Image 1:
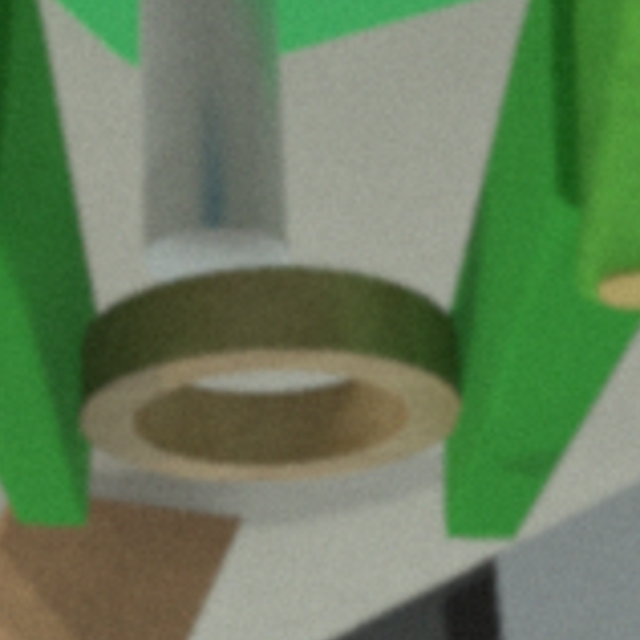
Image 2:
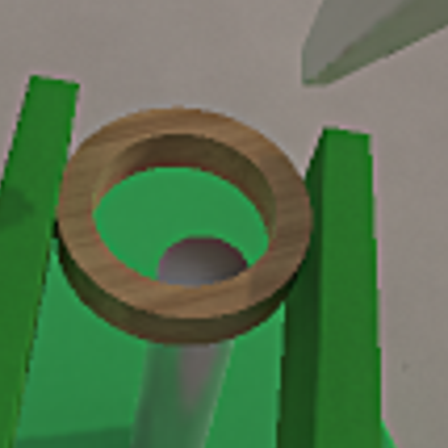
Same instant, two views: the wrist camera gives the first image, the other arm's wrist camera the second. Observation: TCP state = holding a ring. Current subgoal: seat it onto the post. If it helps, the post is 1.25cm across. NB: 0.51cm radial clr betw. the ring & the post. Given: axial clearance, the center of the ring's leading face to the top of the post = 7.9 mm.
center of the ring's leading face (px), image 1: (267, 342)
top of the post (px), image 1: (216, 259)
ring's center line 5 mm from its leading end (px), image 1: (269, 398)
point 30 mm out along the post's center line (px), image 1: (227, 602)
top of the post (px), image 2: (204, 274)
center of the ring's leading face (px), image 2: (179, 238)
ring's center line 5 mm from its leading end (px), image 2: (183, 216)
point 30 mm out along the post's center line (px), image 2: (234, 132)
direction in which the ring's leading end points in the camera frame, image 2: [-0.04, 0.64, 0.77]
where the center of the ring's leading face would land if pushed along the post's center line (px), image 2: (173, 271)
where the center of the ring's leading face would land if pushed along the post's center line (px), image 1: (264, 256)
